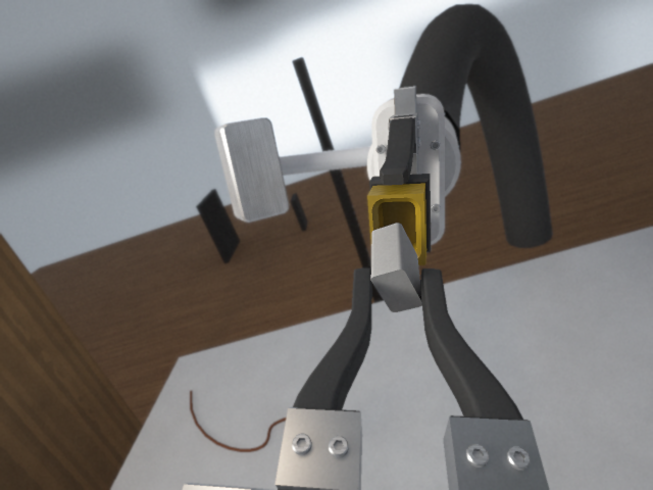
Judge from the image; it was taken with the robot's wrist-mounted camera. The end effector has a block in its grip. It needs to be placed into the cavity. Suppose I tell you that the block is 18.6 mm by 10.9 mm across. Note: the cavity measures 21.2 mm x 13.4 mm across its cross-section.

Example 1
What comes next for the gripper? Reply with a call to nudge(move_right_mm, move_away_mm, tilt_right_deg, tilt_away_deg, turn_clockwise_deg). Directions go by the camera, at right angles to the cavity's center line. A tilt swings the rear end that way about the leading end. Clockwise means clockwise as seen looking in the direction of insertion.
nudge(-0.7, -2.2, -12, -17, 18)

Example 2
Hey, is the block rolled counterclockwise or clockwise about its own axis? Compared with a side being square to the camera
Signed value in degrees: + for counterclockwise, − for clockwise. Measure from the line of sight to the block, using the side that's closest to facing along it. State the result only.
19

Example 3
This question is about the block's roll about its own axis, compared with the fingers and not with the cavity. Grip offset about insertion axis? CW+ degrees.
-23°

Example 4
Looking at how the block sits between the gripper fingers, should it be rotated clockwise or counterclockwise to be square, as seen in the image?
Clockwise

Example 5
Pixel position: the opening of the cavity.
(396, 231)

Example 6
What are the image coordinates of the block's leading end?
(395, 245)

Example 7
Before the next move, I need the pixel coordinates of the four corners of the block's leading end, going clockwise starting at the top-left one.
(370, 231), (400, 221), (418, 258), (390, 266)

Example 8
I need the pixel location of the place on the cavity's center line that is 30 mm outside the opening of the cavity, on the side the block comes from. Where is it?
(387, 267)

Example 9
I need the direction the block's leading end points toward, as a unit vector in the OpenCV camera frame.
[0.09, -0.68, 0.73]

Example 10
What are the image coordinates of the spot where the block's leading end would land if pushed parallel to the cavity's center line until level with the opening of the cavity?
(397, 237)

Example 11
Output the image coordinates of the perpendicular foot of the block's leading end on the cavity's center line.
(394, 239)
